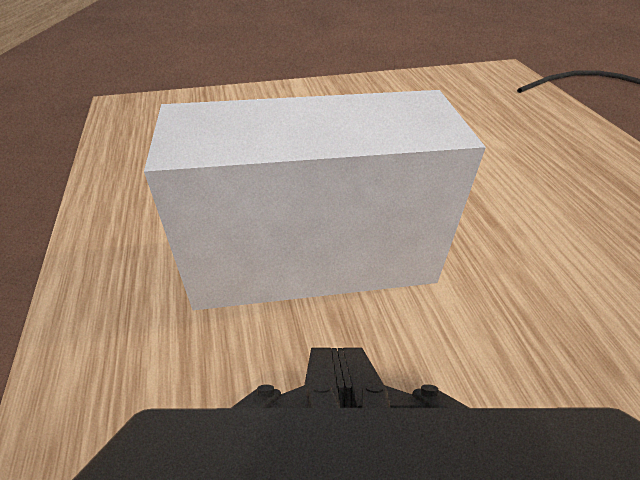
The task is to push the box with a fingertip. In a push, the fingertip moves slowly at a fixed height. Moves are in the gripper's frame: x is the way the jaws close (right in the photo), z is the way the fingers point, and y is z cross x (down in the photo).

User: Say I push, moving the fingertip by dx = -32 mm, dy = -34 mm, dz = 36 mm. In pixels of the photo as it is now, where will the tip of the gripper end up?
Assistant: (264, 265)

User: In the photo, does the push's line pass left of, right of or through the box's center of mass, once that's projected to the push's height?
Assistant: Left of it

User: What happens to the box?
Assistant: It slides, and turns clockwise by about 20° (seen from above).
